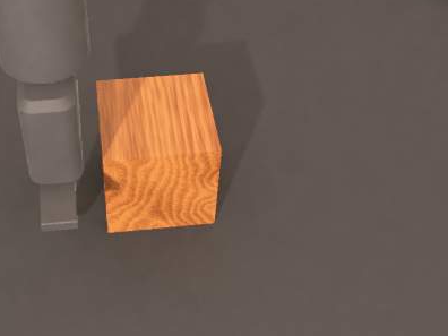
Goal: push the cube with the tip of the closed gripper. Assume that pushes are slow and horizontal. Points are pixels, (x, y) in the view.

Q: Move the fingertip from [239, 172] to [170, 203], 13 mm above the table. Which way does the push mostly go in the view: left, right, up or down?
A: left

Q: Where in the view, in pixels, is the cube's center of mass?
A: [155, 152]

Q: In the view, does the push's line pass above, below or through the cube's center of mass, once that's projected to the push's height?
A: Below it

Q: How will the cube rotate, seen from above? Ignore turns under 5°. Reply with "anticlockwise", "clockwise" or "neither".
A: clockwise
